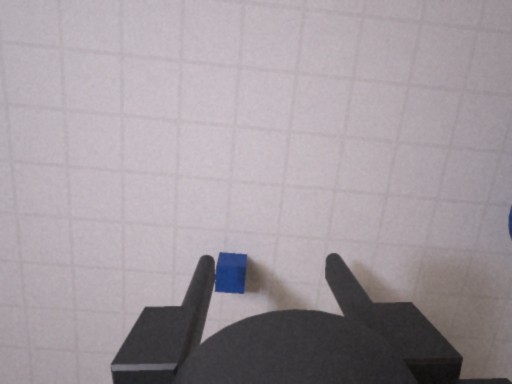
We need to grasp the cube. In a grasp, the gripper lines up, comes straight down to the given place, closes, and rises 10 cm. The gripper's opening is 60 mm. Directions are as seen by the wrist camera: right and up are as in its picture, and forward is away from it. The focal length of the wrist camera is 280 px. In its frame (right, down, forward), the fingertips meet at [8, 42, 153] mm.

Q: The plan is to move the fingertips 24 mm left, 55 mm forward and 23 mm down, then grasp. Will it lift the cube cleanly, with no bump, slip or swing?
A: Yes

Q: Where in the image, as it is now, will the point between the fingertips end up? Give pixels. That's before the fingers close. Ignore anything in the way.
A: [234, 279]

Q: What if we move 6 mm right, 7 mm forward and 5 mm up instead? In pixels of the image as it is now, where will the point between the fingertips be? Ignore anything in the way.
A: [279, 256]

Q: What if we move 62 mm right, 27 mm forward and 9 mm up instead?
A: [364, 243]
